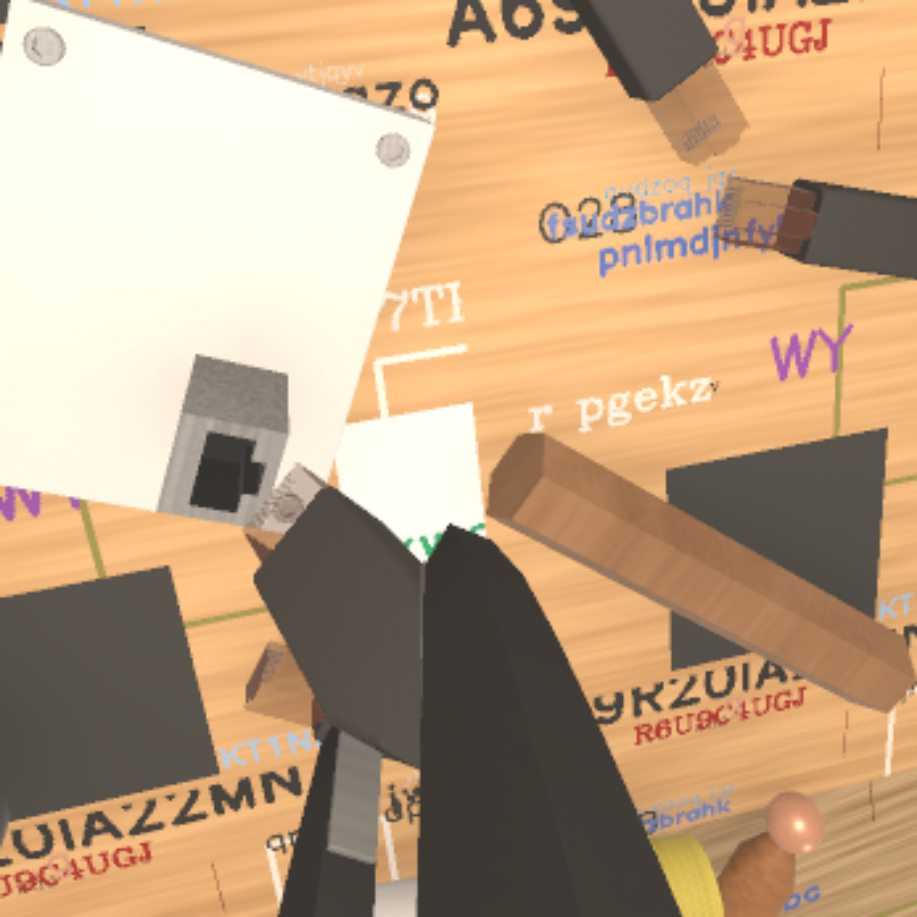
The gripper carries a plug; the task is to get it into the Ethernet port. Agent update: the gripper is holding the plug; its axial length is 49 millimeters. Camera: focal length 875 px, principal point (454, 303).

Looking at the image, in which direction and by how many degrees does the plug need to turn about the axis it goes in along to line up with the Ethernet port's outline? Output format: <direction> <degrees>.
counterclockwise 28
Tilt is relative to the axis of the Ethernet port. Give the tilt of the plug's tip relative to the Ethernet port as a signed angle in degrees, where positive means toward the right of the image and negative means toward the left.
-15°
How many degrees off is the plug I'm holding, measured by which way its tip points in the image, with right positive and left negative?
-15°
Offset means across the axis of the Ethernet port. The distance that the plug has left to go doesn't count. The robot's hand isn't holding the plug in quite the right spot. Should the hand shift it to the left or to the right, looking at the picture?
It should shift it to the left.
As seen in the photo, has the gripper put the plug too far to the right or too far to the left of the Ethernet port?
It has put it too far to the right.
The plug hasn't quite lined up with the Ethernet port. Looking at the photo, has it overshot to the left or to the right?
It has overshot to the right.
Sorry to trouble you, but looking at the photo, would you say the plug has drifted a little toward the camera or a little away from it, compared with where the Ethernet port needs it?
away
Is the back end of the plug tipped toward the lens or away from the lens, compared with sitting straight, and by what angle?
Toward the lens, 9°
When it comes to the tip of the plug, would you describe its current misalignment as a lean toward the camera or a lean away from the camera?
Away
